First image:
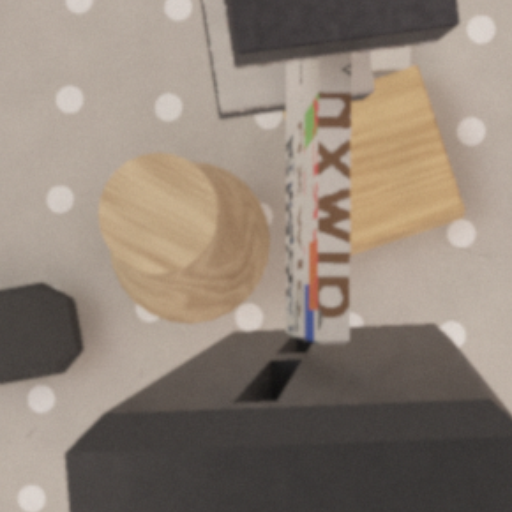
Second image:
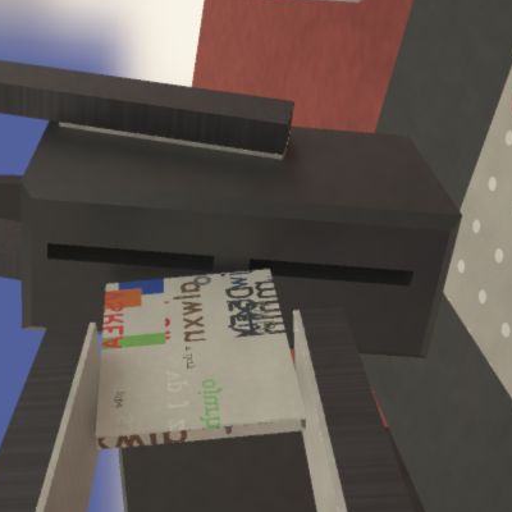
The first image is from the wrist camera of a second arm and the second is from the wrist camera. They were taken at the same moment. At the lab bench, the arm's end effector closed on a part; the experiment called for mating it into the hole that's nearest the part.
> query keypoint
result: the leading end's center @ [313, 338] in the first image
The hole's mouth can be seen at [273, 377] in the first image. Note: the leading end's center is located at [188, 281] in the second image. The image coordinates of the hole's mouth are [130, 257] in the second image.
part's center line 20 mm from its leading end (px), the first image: [314, 64]
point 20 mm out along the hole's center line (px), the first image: [257, 72]
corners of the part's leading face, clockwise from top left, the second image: [106, 283], [269, 268], [269, 280], [108, 295]
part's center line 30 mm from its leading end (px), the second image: [200, 422]
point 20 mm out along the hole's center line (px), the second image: [120, 332]
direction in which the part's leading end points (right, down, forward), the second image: [-0.05, -0.49, 0.87]
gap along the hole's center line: 1.8 mm
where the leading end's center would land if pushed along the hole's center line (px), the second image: [188, 275]
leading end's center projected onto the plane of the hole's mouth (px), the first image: [314, 363]
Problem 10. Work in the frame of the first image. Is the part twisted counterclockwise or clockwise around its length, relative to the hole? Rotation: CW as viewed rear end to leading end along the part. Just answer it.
counterclockwise
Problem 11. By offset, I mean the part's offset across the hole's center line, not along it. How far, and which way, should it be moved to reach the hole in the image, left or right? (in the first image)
3.0 mm left
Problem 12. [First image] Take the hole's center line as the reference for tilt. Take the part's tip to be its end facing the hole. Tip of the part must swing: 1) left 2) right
2
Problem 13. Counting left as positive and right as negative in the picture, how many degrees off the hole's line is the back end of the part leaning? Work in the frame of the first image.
-3°
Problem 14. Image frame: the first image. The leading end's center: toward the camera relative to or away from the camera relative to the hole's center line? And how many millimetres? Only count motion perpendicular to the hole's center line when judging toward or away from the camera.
away, 8.5 mm
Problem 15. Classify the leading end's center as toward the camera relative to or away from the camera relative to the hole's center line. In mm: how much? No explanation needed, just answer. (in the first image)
away, 8.5 mm
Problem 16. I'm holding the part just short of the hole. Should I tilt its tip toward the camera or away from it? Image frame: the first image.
Away from the camera.
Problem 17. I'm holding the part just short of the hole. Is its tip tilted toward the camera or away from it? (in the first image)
Toward the camera.
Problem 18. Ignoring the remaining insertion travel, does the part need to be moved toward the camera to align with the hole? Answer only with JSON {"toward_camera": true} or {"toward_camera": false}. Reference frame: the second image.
{"toward_camera": true}
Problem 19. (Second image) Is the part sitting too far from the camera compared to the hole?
Yes
